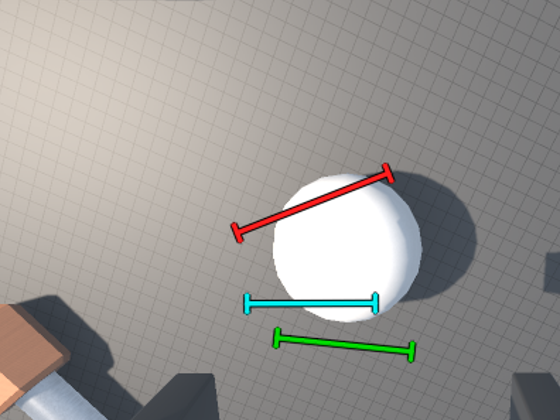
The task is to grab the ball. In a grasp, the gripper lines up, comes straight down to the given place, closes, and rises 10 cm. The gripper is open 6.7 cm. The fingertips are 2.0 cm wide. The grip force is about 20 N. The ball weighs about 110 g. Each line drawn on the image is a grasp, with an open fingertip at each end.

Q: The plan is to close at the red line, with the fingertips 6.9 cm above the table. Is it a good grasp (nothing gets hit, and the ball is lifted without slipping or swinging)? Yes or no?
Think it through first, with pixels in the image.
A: Open fingertips: (237, 232) and (388, 173)
Way in: clear.
Between the pads: nothing. They close 0.5 cm short of it.
Answer: No
